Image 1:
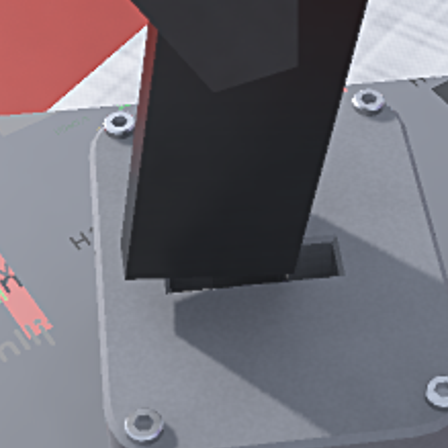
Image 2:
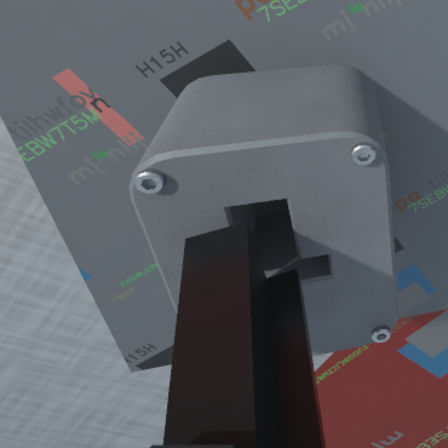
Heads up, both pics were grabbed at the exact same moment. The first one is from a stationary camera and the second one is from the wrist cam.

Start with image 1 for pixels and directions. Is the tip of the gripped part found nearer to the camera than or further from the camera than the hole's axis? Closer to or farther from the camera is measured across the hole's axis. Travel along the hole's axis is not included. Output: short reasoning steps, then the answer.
Image 1: tip at [199, 211], hole at [245, 218]
Image 2: tip at [232, 269], hole at [268, 248]
Let g be the gap along the axis, d the offset away from image 1's camera, and s the offset to the right in image 1
s ≈ -7.2 mm
In image 1 it looks 1.4 mm out along the axis: 0.67 g + 0.74 d + 0.02 s = 1.4
In image 2 it looks 4.8 mm out along the axis: 0.7 g - 0.7 d - 0.14 s = 4.8
Solving: g = 3.9 mm, d = -1.5 mm
=> Nearer

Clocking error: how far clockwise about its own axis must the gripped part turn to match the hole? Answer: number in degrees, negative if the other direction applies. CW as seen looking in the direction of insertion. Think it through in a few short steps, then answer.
Across its tip, its midline runs from [116, 213] to [279, 209]
Matched to the hole, that would run from [116, 210] to [280, 211]
So it's rolled about 2° anticlockwise
=> 2

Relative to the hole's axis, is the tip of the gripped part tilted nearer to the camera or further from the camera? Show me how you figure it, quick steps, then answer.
If it were straight, the gripped part would be seen about 43° from end-on
It's seen about 41° from end-on
Its tail end leans 43 - 41 = 2° nearer to the camera, so its tip points further from the camera
=> Further

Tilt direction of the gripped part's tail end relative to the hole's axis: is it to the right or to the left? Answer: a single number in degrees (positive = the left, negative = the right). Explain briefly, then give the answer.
Tip at [199, 211]
20 mm back along its center line: [215, 122]
If it were straight, that would be at [193, 117]
The difference has a component of 21.7 px to the right
At about 6.91 px/mm, that's 21.7 / 6.91 = 3.1 mm
Its tail end leans asin(3.1 / 20) = 9° that way, so its tip points to the left
=> -9
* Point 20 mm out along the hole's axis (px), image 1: [243, 127]
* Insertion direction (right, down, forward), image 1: [0.00, 0.69, 0.72]
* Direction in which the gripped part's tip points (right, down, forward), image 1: [-0.16, 0.66, 0.74]
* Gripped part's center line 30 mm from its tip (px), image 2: [233, 407]
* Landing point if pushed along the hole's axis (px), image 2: [235, 256]
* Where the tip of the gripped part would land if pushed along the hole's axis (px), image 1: [200, 228]

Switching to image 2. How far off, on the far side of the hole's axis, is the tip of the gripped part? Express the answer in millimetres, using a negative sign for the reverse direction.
3.1

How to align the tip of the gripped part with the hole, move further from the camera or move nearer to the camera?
Nearer
